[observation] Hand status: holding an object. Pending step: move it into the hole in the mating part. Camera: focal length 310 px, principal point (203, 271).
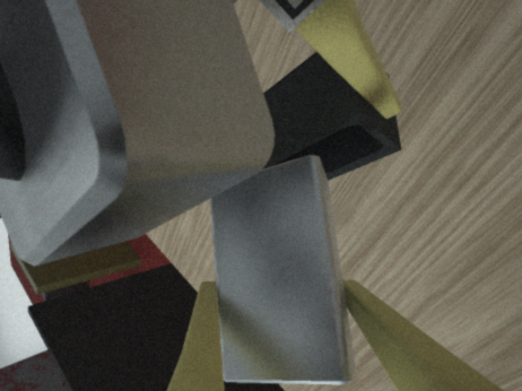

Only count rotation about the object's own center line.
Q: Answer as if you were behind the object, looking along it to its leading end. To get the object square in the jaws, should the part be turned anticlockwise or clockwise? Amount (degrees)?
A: 28 deg clockwise
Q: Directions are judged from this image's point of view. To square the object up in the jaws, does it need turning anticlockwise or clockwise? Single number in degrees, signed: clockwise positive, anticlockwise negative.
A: 28
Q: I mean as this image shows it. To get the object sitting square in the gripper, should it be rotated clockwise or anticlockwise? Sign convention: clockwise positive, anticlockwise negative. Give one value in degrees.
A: 28
